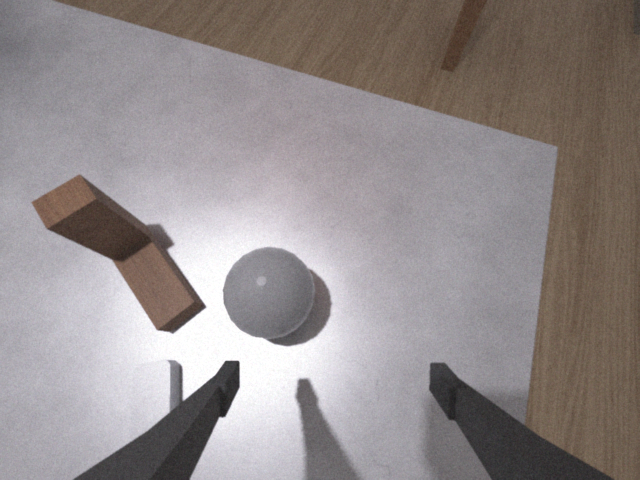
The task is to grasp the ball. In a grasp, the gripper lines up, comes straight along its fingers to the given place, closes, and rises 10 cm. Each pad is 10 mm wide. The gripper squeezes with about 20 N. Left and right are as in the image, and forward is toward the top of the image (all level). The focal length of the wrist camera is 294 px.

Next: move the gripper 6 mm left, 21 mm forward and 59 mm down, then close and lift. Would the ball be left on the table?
Yes
